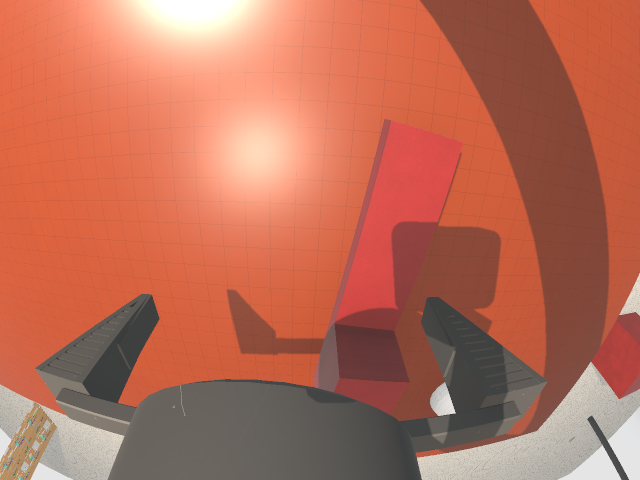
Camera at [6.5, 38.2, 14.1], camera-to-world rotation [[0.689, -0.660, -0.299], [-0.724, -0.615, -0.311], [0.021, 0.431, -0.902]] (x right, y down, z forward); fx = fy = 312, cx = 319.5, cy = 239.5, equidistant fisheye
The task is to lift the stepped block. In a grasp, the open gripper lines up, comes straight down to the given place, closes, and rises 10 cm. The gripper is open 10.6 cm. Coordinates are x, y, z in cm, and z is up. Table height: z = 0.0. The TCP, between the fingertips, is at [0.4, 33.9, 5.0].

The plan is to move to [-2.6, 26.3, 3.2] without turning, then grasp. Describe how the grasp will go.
It's held firmly, and lifts cleanly.
